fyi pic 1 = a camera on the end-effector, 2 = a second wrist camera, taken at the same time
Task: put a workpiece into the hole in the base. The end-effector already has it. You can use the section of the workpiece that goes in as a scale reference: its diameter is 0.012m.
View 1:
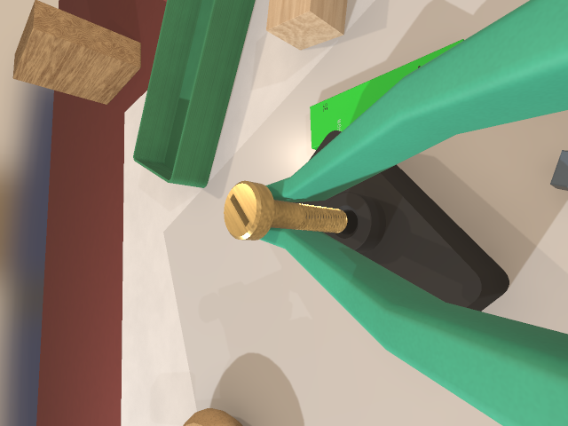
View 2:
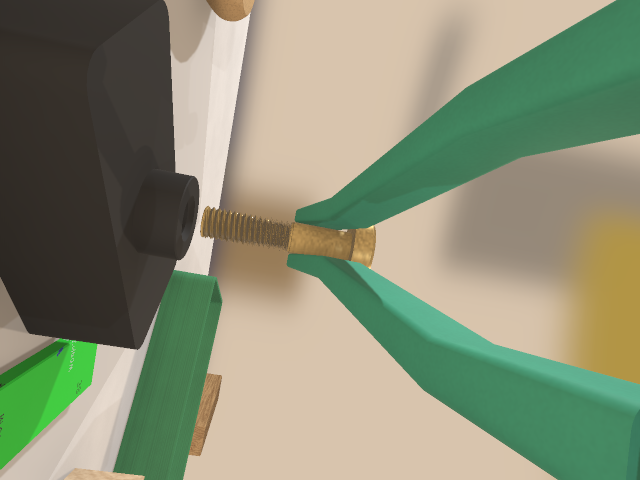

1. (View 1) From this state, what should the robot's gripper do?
It's lined up and straight, so push it straight in.
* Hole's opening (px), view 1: (344, 221)
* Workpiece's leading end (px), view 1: (338, 221)
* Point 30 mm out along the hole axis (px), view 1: (305, 217)
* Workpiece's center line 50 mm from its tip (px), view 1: (262, 212)
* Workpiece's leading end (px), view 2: (204, 221)
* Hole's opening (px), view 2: (188, 218)
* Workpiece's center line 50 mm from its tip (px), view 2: (338, 245)
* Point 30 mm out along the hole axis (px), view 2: (270, 233)
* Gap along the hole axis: 5.6 mm
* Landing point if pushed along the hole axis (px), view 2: (188, 218)
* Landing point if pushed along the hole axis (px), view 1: (345, 221)
